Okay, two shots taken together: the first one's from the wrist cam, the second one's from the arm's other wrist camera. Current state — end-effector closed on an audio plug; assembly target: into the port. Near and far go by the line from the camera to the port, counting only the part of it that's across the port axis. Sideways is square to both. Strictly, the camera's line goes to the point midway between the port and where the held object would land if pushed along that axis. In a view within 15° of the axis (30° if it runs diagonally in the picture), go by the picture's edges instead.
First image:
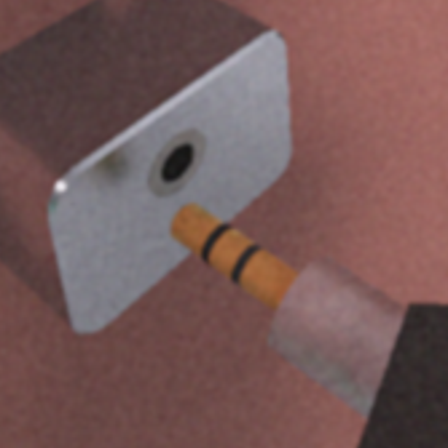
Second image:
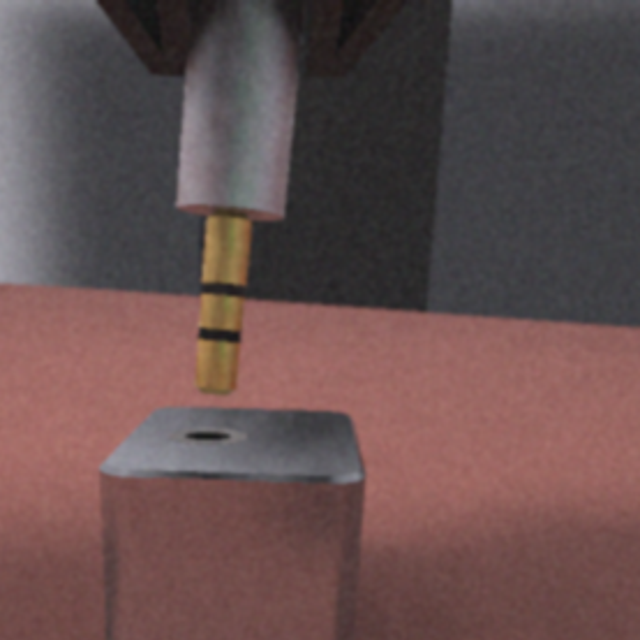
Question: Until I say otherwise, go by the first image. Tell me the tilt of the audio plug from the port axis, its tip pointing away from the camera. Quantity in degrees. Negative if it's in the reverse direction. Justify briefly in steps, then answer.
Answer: Tip at (179, 217)
20 mm back along its center line: (358, 342)
If it were straight, that would be at (347, 346)
The difference has a component of 9.6 px away from the camera
At about 4.78 px/mm, that's 9.6 / 4.78 = 2.0 mm
Its back end leans asin(2.0 / 20) = 6° that way, so its tip points towards the camera
Final answer: -6
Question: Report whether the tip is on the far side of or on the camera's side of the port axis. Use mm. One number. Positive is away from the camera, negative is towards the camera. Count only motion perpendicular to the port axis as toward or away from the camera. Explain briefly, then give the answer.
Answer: The first image: tip at (179, 217), port at (177, 162)
The second image: tip at (214, 393), port at (207, 436)
Let g be the gap along the axis, d the offset away from the first image's camera, and s the offset downward in the first image
s ≈ 3.6 mm
In the first image it looks 3.1 mm out along the axis: 0.82 g + 0.57 d - 0.01 s = 3.1
In the second image it looks 0.6 mm across the axis (right is positive): 0.93 d + 0.36 s = 0.6
Solving: g = 4.3 mm, d = -0.7 mm
Final answer: -0.7
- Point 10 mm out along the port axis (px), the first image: (252, 217)
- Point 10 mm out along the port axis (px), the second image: (208, 319)
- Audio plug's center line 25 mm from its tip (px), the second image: (243, 55)
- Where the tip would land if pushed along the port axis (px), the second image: (214, 445)
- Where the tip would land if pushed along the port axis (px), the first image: (148, 193)
